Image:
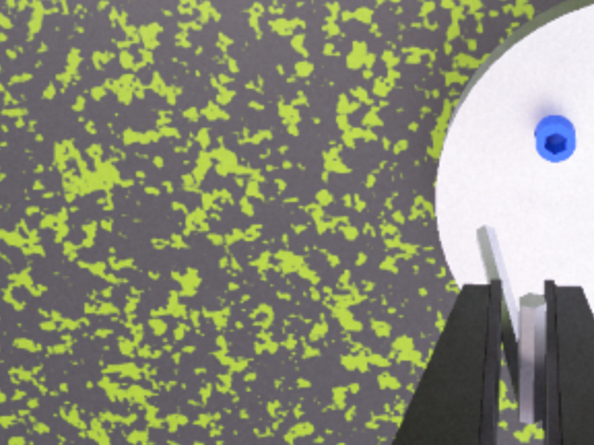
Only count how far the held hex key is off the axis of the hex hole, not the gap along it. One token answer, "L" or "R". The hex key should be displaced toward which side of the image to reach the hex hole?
R
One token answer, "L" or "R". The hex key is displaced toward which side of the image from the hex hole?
L
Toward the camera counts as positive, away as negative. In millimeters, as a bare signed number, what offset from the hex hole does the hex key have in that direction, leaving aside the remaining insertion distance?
-10.3
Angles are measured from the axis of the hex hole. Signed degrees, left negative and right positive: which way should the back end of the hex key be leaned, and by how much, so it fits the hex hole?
-10°
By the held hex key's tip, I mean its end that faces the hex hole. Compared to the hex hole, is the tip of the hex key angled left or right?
Left.
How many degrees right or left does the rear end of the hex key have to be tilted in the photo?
10° left.
